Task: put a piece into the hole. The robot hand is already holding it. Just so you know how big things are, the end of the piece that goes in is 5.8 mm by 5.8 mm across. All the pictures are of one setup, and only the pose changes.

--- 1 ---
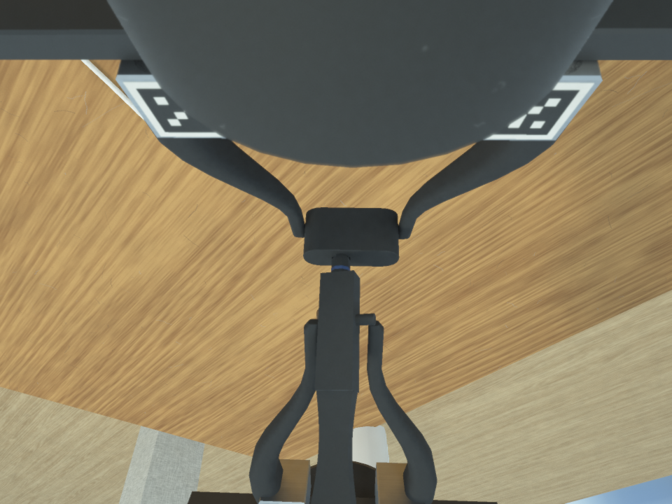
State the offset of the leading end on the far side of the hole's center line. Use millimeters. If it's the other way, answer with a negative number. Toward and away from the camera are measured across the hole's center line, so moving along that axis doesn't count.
-2.9
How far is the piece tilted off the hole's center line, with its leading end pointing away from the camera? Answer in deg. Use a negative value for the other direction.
0
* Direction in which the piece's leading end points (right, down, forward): [0.03, -0.92, 0.40]

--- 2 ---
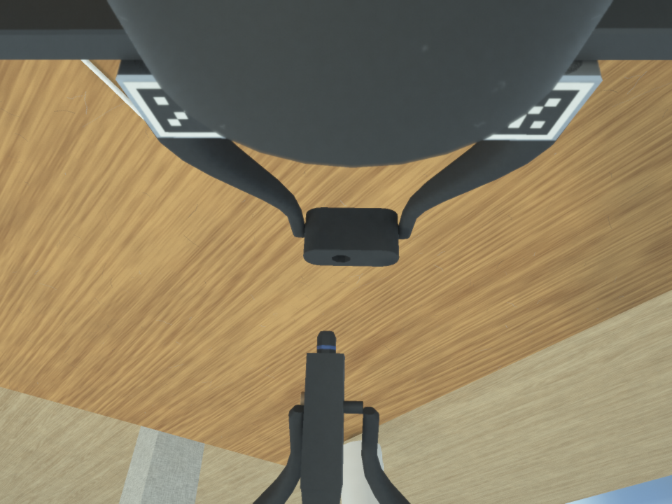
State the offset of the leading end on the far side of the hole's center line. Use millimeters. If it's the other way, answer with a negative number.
-0.8
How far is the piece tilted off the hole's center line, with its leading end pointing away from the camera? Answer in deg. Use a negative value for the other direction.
-2
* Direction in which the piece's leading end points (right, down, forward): [0.02, -0.93, 0.36]

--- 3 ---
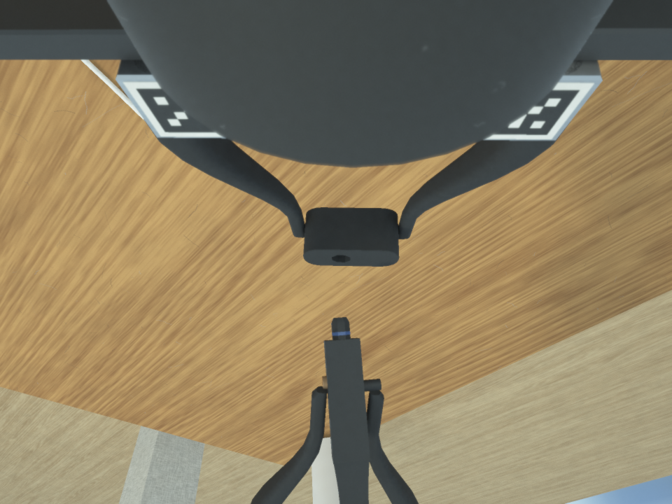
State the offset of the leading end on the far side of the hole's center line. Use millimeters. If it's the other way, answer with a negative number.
2.2
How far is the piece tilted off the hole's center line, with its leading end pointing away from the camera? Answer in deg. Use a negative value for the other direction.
-14
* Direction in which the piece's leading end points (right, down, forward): [-0.08, -0.98, 0.17]

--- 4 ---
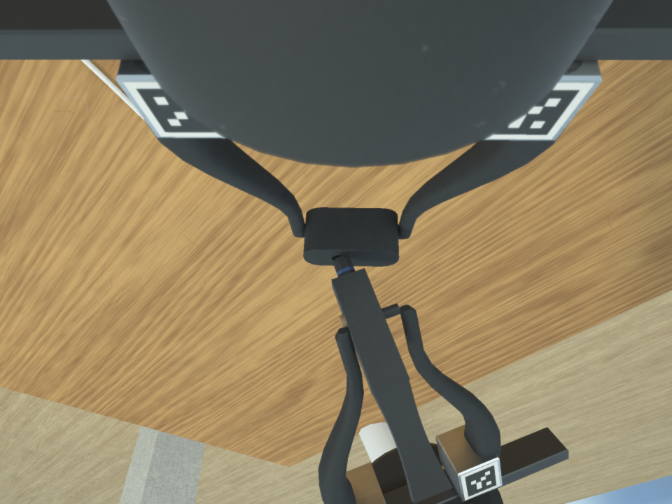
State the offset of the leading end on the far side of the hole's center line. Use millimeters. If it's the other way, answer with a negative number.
-4.3
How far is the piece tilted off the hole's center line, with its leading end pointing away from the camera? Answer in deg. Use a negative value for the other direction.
-1
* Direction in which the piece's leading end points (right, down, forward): [-0.34, -0.87, 0.36]

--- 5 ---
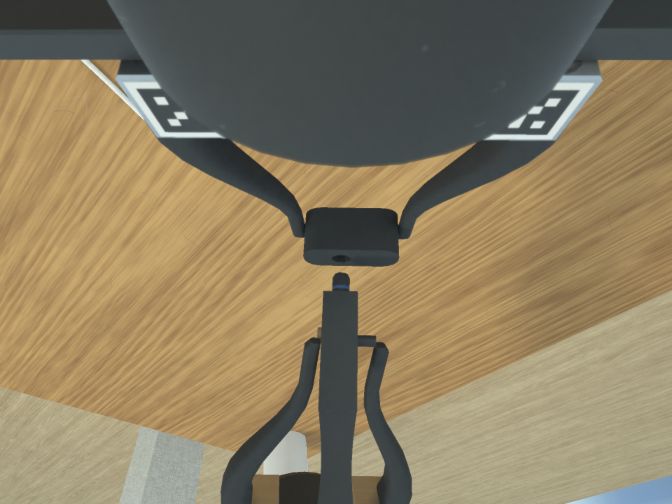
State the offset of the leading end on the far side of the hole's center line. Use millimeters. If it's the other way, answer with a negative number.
0.0
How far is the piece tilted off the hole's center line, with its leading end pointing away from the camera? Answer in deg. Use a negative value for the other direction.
0
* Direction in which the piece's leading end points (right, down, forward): [0.03, -0.92, 0.40]

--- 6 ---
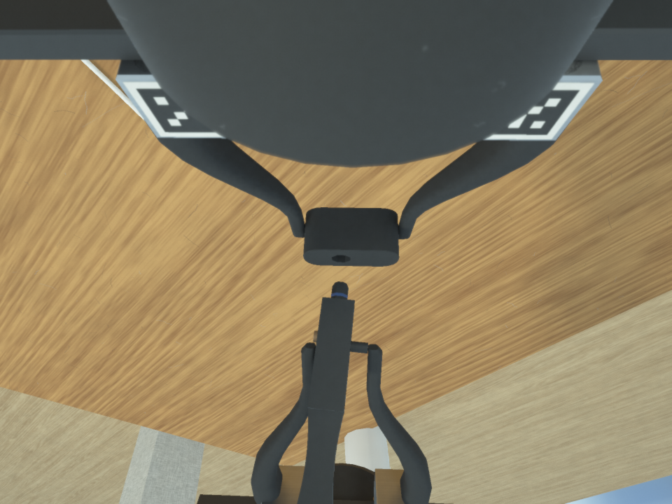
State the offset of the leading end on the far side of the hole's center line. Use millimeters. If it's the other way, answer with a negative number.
10.7
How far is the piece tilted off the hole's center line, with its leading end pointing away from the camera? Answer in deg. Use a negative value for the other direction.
3
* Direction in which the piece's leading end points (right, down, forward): [0.11, -0.89, 0.44]

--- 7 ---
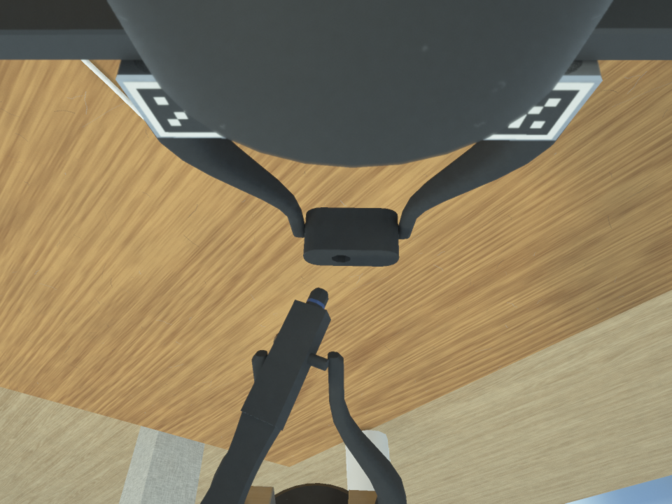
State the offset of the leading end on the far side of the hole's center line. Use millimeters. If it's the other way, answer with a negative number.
-0.3
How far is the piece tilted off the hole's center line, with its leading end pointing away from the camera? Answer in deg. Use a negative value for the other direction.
4
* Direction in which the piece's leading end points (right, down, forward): [0.38, -0.82, 0.43]

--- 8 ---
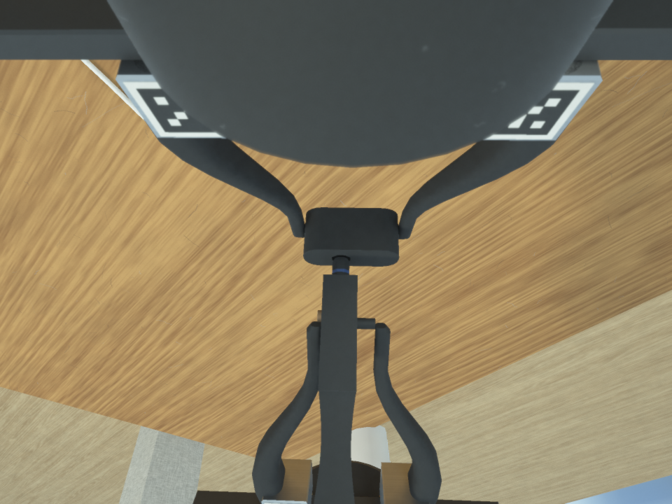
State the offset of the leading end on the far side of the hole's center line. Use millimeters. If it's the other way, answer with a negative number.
0.0
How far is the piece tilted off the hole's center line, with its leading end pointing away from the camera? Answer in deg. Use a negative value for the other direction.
0
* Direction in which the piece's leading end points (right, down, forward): [0.03, -0.92, 0.40]
